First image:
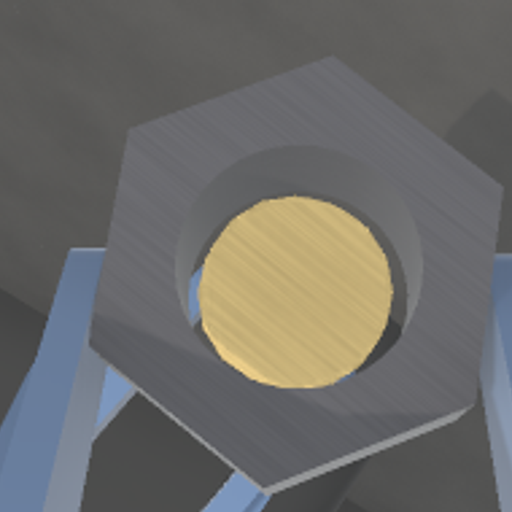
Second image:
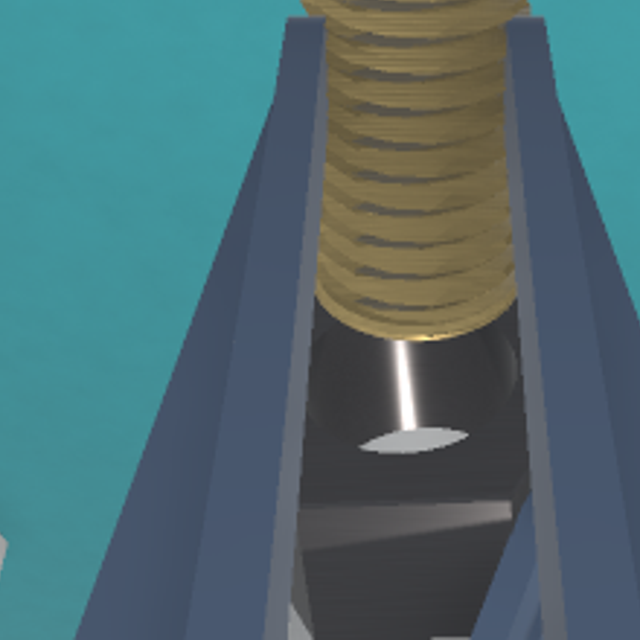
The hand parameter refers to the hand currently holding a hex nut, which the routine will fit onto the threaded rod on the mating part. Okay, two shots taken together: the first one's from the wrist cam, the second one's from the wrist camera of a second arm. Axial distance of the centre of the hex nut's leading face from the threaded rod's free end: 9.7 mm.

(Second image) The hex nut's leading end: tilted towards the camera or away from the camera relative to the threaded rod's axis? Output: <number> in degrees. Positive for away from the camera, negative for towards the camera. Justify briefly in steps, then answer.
Leading end at [407, 372]
10 mm back along its center line: [415, 450]
If it were straight, that would be at [407, 456]
The difference has a component of 5.0 px away from the camera
At about 7.08 px/mm, that's 5.0 / 7.08 = 0.7 mm
Its back end leans asin(0.7 / 10) = 4° that way, so its leading end points towards the camera
Answer: -4
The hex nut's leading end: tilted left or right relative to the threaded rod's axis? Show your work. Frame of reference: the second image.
Leading end at [407, 372]
10 mm back along its center line: [415, 450]
If it were straight, that would be at [407, 456]
The difference has a component of 8.4 px right
At about 10.35 px/mm, that's 8.4 / 10.35 = 0.8 mm
Its back end leans asin(0.8 / 10) = 5° that way, so its leading end points left
Answer: Left
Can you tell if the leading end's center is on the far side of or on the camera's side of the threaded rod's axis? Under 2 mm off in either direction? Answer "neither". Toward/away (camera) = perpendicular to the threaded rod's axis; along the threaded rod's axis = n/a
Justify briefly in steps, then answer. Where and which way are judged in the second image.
Leading end at [407, 372], threaded rod at [415, 280]
Gap along the axis ≈ 9.7 mm
Pushed straight on, it lands at [407, 285]
Its miss has a component of 5.6 px towards the camera
Scale that way ≈ 6.4 px/mm
Offset = 5.6 / 6.4 = 0.9 mm
Answer: neither
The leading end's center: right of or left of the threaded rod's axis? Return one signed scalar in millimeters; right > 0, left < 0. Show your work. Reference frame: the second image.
Leading end at [407, 372], threaded rod at [415, 280]
Gap along the axis ≈ 9.7 mm
Pushed straight on, it lands at [407, 285]
Its miss has a component of 8.3 px left
Scale that way ≈ 10.88 px/mm
Offset = 8.3 / 10.88 = 0.8 mm
Answer: -0.8
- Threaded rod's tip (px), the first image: [296, 291]
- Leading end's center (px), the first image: [298, 297]
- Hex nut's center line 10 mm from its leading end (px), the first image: [299, 279]
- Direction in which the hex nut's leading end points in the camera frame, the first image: [-0.05, 0.23, 0.97]
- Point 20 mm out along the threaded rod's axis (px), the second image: [415, 452]
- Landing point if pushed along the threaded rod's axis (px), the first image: [296, 303]
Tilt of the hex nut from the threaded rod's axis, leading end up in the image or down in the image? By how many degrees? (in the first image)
6 degrees down
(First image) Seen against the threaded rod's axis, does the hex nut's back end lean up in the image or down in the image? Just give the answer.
Up
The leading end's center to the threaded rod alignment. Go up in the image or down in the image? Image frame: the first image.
Up
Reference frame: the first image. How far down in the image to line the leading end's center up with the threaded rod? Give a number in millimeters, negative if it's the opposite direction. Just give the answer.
-1.2
